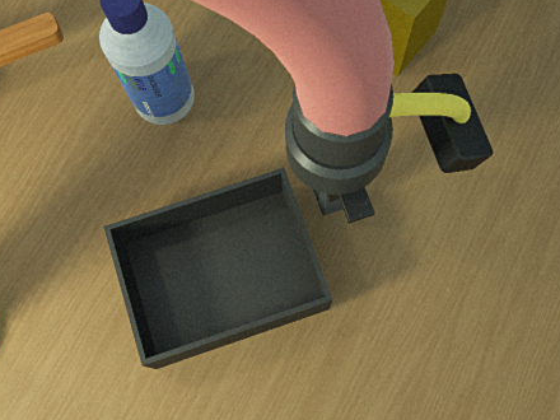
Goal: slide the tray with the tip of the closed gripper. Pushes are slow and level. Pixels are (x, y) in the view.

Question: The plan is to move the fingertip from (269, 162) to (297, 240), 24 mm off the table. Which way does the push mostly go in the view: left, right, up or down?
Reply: down

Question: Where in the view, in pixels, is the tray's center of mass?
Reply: (220, 270)

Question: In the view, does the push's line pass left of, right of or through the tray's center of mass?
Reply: Right of it

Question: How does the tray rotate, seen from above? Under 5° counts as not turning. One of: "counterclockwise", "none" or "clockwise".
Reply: clockwise
